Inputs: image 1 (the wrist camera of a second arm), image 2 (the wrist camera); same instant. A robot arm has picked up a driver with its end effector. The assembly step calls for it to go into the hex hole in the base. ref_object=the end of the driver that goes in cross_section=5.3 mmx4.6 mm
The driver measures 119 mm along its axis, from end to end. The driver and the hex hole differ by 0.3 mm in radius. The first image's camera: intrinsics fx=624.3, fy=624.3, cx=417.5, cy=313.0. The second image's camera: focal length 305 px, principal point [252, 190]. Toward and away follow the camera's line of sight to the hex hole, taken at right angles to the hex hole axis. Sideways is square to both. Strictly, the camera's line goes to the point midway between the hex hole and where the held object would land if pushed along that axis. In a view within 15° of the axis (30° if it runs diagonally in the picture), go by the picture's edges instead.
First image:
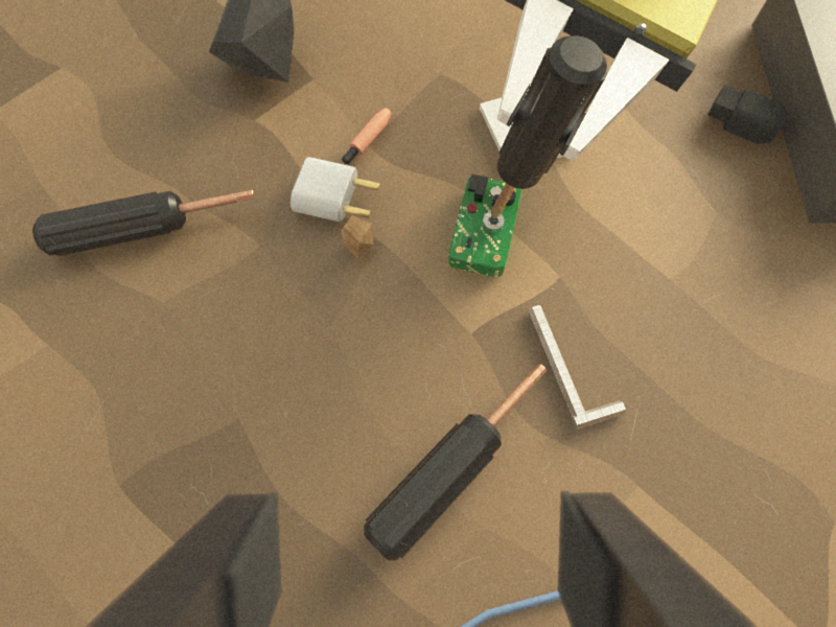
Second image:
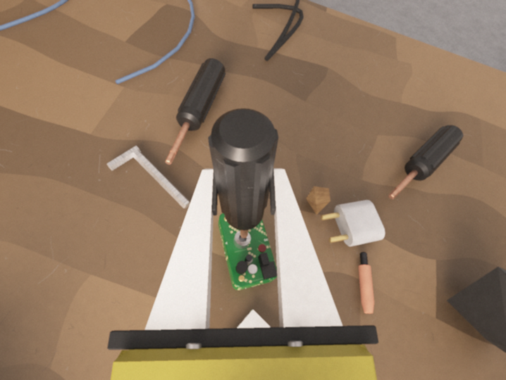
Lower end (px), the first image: [494, 214]
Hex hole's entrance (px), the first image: [493, 220]
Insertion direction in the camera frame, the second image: [-0.18, 0.46, 0.87]
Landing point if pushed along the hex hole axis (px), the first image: [493, 220]
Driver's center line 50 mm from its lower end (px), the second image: [243, 207]
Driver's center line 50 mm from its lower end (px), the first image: [523, 162]
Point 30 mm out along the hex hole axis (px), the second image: [249, 222]
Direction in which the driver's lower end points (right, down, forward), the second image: [-0.02, 0.43, 0.90]

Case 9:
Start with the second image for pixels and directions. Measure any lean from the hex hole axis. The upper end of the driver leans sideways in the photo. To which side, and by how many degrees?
Left, 7°

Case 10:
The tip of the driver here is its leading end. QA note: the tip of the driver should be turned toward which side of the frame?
Left
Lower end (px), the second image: [244, 235]
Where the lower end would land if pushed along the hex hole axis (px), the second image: [242, 238]
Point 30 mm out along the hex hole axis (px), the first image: [500, 189]
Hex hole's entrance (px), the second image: [242, 237]

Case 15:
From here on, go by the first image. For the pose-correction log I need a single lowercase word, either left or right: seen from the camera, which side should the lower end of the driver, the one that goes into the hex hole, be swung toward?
right
